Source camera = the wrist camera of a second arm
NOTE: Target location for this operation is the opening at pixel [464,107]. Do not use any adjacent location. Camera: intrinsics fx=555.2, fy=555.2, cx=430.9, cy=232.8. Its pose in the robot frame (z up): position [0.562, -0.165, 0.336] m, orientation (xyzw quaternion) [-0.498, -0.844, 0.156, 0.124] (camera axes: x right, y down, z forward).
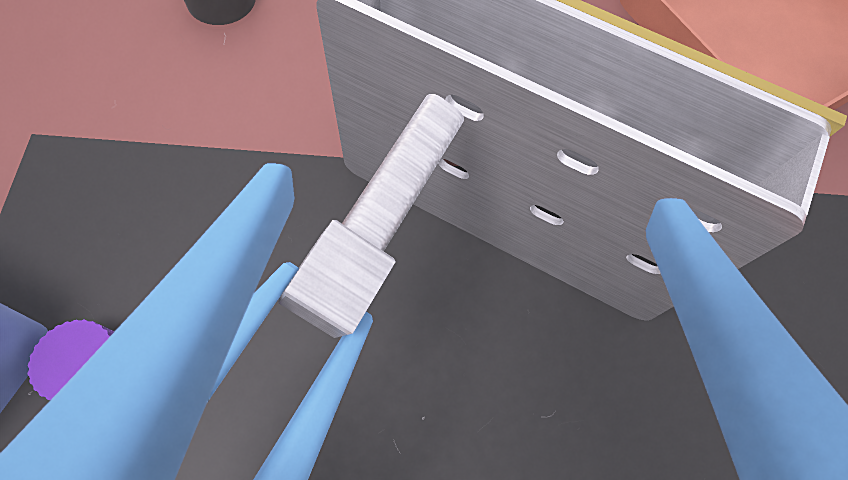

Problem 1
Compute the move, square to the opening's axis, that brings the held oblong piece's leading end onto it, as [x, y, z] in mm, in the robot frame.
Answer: [0.0, 2.2, -19.7]
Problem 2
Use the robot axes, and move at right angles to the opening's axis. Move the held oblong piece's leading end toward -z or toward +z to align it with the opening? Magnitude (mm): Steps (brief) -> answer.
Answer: Move to the right ≈ 6.8 mm, along [0.00, 0.97, -0.24]
Move further from the camera ≈ 18.6 mm, along [0.00, -0.24, -0.97]
z: 6.8 × -0.24 + 18.6 × -0.97 = -19.7 mm
Answer: -z, 19.7 mm
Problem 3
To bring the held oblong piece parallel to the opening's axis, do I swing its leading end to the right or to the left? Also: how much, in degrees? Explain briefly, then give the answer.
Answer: Leading end at (444, 109)
50 mm back along its center line: (384, 204)
If it were straight, that would be at (383, 204)
The difference has a component of 0.7 px to the right
At about 2.66 px/mm, that's 0.7 / 2.66 = 0.3 mm
Its back end leans asin(0.3 / 50) = 0° that way
Answer: 0°
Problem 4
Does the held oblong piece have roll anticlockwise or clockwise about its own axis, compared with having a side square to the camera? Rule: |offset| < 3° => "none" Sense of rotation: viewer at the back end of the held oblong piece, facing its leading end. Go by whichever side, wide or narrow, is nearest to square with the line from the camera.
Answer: Clockwise
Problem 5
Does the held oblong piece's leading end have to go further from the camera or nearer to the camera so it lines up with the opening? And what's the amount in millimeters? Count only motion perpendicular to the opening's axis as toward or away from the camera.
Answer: Further, 18.6 mm
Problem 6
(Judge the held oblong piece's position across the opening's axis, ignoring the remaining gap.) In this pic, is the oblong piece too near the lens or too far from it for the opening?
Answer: Too near
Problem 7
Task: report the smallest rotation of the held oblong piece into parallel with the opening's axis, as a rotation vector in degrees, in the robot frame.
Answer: [0, 0, 0]
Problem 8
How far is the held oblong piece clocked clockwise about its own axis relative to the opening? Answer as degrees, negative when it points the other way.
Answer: 19
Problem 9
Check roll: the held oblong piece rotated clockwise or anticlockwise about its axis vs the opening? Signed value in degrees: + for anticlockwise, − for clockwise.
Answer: -19
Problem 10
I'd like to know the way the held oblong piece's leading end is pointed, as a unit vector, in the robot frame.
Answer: [-1.00, -0.01, 0.00]
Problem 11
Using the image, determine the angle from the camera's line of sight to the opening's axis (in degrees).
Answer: 56°
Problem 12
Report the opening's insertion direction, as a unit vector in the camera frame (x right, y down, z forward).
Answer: [0.47, -0.80, 0.36]
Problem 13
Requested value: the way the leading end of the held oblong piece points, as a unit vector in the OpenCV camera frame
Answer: [0.47, -0.80, 0.37]
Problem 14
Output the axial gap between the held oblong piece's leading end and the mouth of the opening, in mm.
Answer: 18.4 mm
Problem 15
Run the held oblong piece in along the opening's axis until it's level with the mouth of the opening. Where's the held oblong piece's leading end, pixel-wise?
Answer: (465, 78)
